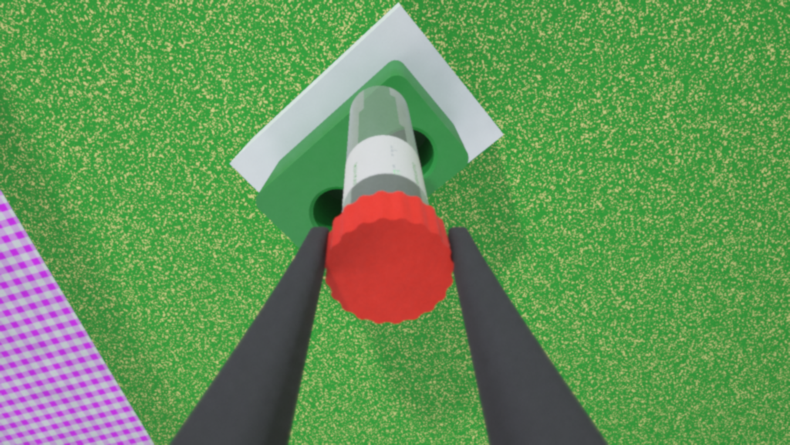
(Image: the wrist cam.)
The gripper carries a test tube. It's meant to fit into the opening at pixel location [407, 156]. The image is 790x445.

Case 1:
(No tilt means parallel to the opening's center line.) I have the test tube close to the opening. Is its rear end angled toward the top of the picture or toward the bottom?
Bottom
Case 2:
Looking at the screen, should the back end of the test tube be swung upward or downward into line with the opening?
upward
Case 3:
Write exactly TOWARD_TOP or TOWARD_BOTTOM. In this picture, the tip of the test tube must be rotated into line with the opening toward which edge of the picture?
TOWARD_BOTTOM
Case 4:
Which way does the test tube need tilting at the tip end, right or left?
Right
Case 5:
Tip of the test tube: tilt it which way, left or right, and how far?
2° to the right
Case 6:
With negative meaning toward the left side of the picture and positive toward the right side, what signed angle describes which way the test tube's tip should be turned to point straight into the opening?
+2°
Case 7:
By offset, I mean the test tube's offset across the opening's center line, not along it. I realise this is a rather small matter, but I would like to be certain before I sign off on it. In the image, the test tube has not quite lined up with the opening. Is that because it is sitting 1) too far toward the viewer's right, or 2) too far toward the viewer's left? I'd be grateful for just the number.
2
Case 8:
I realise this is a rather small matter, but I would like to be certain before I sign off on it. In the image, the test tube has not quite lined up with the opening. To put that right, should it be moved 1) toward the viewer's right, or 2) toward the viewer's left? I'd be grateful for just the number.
1
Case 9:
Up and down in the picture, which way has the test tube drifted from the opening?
Up
